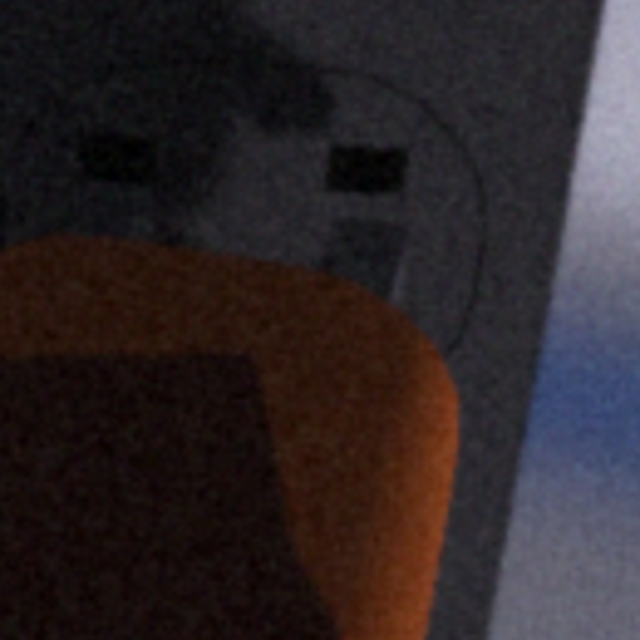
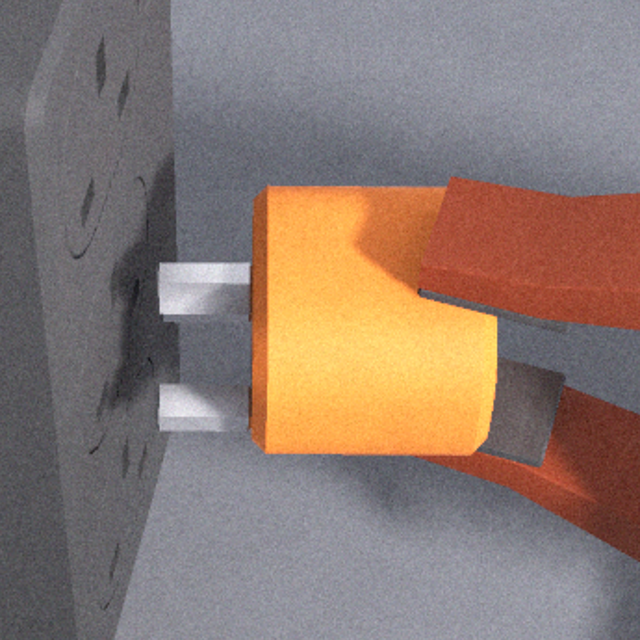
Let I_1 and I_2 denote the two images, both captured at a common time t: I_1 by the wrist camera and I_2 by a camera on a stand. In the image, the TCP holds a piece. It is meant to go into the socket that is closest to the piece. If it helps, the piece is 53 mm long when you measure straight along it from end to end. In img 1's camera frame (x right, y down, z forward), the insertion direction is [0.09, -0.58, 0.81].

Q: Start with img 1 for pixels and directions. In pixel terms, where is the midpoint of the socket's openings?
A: [236, 255]
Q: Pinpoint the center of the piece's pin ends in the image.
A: [238, 311]
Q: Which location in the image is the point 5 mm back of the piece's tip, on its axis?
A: [225, 342]
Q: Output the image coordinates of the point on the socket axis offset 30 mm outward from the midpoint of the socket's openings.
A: [228, 462]
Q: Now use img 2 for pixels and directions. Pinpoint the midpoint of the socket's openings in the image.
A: [116, 314]
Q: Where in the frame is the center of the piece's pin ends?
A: [157, 317]
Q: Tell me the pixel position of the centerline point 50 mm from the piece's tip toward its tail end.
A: [466, 320]
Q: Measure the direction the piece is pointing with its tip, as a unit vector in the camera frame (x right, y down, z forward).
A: [-1.00, -0.01, -0.01]
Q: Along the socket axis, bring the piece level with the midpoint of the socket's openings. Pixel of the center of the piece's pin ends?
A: [115, 310]
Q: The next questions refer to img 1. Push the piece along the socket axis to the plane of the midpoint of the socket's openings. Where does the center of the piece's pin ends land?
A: [239, 268]
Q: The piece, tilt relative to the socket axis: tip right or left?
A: right
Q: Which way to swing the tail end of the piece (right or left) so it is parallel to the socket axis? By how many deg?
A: right, 11°
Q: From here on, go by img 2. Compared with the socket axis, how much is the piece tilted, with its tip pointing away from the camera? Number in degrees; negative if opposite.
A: -7
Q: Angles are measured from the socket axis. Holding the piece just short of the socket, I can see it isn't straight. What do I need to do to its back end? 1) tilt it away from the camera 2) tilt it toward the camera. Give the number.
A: 2
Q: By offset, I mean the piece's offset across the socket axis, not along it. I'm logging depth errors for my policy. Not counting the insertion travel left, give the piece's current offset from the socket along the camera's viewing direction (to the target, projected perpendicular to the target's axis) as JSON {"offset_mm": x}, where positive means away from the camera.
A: {"offset_mm": -1}
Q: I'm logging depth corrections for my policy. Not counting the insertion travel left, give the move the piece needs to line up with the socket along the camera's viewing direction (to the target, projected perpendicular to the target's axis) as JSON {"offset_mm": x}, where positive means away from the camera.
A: {"offset_mm": 1}
